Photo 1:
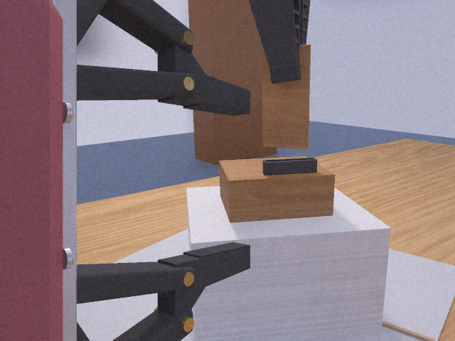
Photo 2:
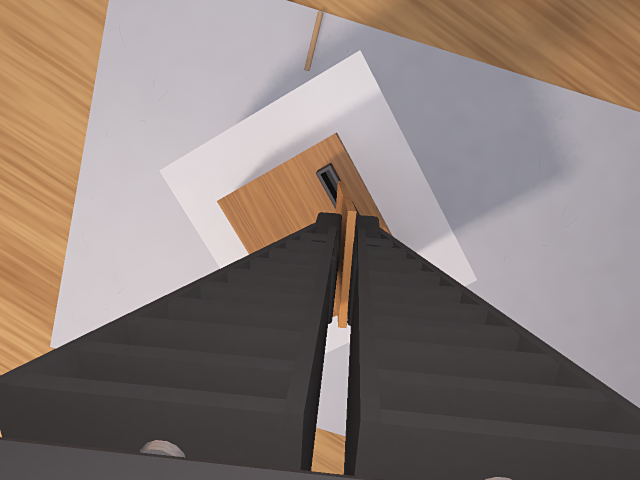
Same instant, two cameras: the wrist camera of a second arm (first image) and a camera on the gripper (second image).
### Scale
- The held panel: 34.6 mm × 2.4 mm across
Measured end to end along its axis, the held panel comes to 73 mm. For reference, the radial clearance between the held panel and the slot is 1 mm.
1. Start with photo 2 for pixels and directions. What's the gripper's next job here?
Swing the held panel's tail end 3° left, pivoting on its tip. Twist it 33° counterclockwise, as seen from its tail end. Shift the held panel 2.7 mm right and 4.4 mm up in the image. Then slide it straight in.
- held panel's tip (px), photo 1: (285, 147)
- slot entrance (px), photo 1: (289, 159)
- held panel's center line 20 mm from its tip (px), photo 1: (285, 121)
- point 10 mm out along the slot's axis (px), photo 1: (290, 146)
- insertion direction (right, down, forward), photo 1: [0.02, 0.97, 0.25]
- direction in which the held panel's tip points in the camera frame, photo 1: [0.04, 0.95, 0.30]
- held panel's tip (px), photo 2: (337, 220)
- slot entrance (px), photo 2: (344, 207)
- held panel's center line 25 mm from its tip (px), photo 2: (340, 233)
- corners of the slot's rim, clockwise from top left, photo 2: (320, 174), (328, 169), (367, 240), (359, 244)
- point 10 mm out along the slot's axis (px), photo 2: (344, 211)
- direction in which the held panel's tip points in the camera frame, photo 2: [0.00, -0.24, 0.97]
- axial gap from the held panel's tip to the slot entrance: 8.4 mm
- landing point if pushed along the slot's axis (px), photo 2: (338, 217)
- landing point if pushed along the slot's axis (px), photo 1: (285, 158)
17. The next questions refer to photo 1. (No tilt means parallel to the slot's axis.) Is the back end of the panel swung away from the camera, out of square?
No
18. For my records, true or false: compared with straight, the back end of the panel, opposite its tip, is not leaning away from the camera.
True
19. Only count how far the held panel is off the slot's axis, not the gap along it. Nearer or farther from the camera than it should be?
farther
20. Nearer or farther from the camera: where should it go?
nearer
